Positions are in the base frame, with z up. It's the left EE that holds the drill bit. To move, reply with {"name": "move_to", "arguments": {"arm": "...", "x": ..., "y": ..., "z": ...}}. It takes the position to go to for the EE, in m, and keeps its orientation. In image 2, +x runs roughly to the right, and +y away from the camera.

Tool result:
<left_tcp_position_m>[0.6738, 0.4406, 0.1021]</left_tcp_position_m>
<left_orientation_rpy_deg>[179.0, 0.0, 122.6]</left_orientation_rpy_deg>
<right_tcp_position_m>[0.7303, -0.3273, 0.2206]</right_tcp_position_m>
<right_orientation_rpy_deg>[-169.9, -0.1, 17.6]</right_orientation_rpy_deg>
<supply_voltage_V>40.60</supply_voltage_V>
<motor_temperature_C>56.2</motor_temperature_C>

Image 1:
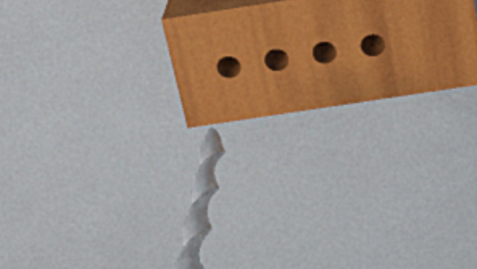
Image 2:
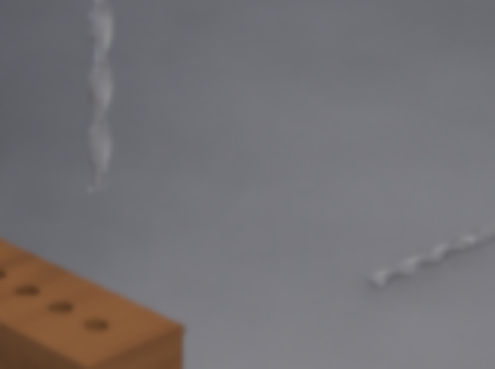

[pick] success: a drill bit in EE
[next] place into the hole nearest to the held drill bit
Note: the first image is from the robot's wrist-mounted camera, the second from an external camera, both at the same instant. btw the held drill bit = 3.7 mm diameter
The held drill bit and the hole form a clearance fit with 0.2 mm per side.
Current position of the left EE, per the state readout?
[0.6738, 0.4406, 0.1021]

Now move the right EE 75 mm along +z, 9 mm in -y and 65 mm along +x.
{"name": "move_to", "arguments": {"arm": "right", "x": 0.7953, "y": -0.3363, "z": 0.2956}}
